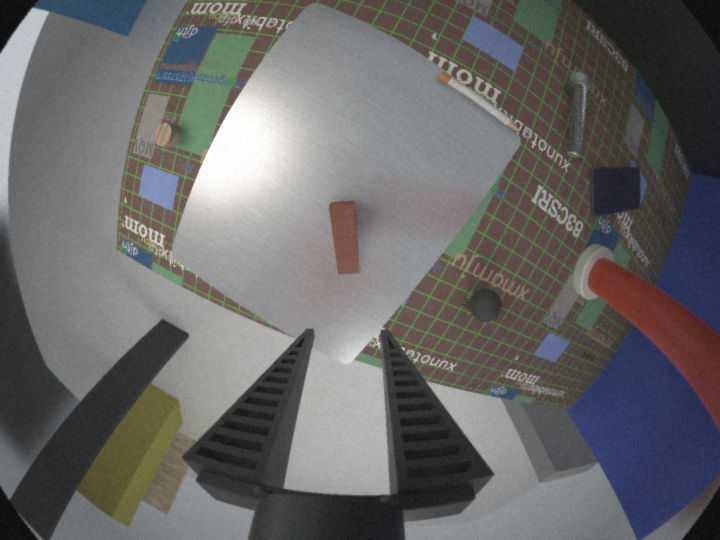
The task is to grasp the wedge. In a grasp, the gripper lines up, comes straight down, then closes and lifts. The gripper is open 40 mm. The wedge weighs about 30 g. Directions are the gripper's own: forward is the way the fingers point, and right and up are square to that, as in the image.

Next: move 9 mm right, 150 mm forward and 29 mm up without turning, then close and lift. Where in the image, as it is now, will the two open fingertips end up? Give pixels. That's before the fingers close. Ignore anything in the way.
(344, 230) and (381, 230)

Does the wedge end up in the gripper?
No
